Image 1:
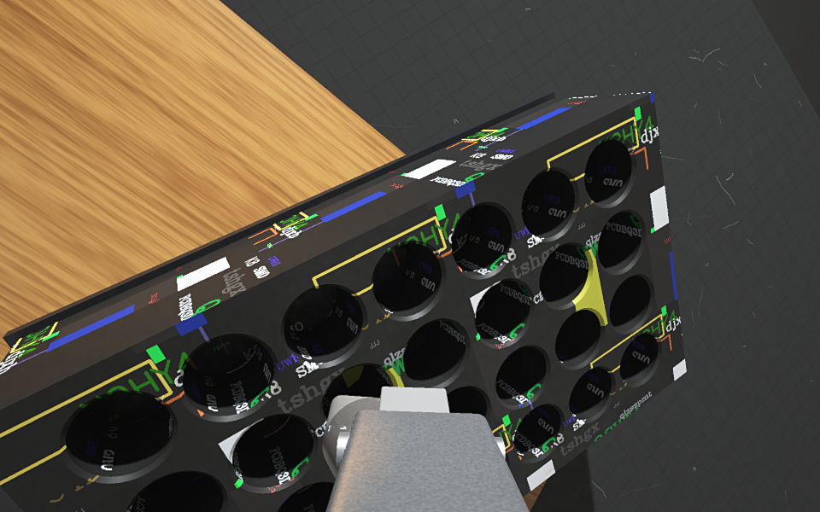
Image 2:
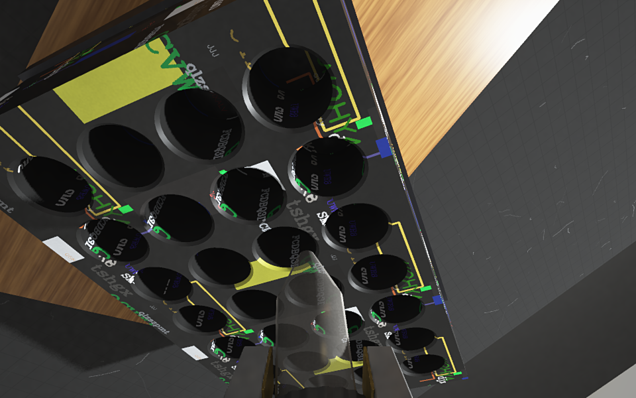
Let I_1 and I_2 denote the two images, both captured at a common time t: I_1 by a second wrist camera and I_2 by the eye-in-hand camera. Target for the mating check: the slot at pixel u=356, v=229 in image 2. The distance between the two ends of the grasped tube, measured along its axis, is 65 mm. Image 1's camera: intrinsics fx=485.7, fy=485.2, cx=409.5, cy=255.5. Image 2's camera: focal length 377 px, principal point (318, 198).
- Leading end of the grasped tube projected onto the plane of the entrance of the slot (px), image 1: (327, 384)
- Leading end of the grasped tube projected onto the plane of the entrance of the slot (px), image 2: (306, 230)
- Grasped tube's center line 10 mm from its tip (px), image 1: (351, 420)

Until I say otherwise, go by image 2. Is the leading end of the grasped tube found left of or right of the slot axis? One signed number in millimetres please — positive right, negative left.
-19.0
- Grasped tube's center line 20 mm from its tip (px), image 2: (309, 303)
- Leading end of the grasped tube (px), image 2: (306, 255)
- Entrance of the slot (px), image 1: (326, 326)
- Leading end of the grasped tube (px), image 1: (339, 404)
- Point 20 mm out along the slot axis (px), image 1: (347, 353)

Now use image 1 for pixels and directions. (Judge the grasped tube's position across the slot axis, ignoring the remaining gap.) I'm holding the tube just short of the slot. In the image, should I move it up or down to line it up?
up
